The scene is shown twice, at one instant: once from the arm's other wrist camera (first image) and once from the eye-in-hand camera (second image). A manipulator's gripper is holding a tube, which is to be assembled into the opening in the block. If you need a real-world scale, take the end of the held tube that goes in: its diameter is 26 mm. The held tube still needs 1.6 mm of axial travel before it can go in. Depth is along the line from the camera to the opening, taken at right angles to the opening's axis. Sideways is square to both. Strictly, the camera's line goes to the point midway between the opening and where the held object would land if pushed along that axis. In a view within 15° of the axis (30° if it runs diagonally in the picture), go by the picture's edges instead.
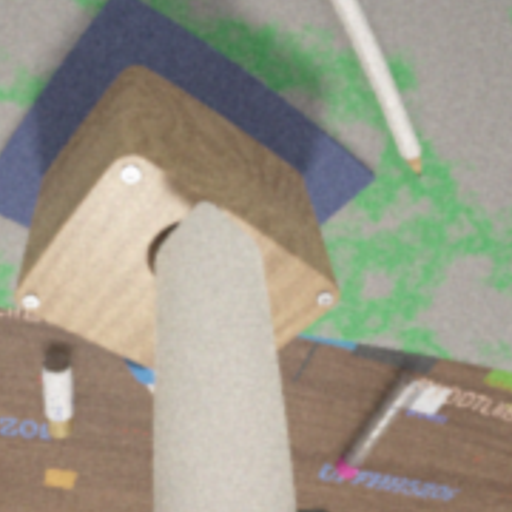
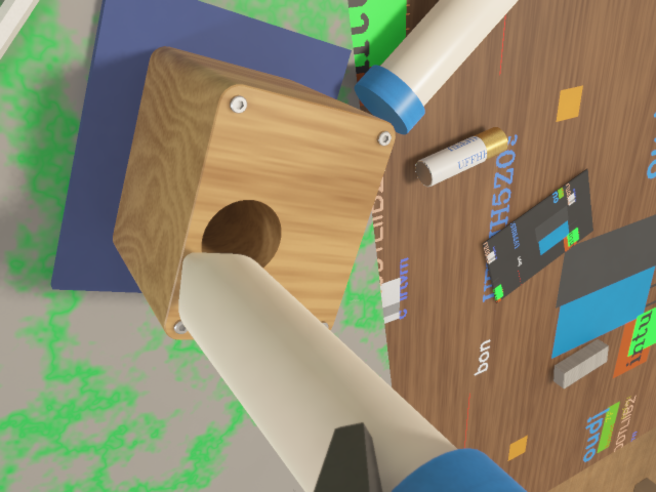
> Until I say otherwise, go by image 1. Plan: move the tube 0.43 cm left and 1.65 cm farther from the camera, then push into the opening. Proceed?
No. Tilt the tube's tail end 2° closer to the camera, pivoting on its leading end. Then make that move, and push it straight in.
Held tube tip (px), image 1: [204, 211]
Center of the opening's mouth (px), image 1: [193, 257]
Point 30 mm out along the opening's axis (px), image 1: [198, 325]
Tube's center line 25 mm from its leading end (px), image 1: [209, 269]
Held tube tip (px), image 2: [193, 262]
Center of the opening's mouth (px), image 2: [242, 240]
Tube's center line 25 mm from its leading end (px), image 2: [226, 300]
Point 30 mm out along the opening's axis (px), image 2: [284, 282]
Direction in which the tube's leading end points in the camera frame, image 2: [-0.53, -0.39, 0.75]
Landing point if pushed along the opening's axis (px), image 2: [191, 260]
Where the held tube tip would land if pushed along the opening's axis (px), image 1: [204, 208]

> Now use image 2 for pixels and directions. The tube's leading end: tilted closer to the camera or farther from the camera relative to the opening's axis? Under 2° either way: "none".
none
